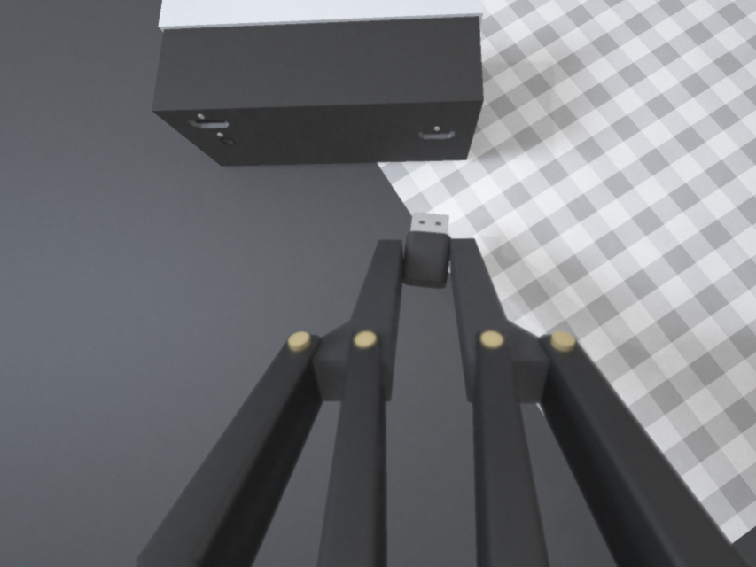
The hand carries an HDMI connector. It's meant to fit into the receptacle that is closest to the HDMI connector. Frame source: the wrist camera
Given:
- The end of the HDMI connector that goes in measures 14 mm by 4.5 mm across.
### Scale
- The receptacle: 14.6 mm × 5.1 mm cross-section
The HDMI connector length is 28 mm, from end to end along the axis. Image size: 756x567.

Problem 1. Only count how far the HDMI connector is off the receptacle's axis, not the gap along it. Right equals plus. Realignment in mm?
2.8 mm
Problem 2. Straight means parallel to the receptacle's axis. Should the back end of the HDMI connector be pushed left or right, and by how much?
Right, 6°
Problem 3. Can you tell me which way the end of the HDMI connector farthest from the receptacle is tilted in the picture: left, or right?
Left
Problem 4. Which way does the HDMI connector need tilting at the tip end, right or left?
Left
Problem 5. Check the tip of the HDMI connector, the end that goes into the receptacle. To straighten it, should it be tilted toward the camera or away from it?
Toward the camera
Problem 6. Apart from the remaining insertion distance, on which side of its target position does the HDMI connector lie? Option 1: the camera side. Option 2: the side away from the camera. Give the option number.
1
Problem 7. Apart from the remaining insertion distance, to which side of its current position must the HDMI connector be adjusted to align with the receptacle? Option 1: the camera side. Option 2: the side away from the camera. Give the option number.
2
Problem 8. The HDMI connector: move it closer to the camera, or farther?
Farther
